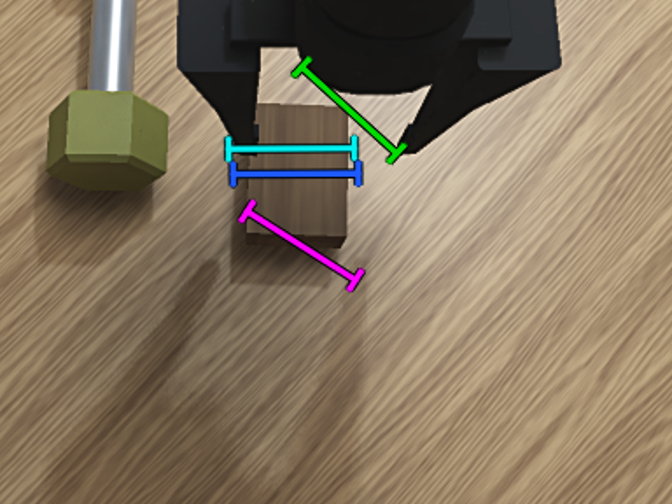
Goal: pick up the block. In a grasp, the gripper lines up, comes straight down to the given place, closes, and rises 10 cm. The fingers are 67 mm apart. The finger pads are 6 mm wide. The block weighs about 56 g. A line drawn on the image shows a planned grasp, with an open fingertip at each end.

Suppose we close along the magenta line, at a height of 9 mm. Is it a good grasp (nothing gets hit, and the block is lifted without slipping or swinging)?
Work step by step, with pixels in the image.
Open fingertips: (247, 211) and (355, 280)
Way in: a finger hits the block at (249, 197).
Answer: No
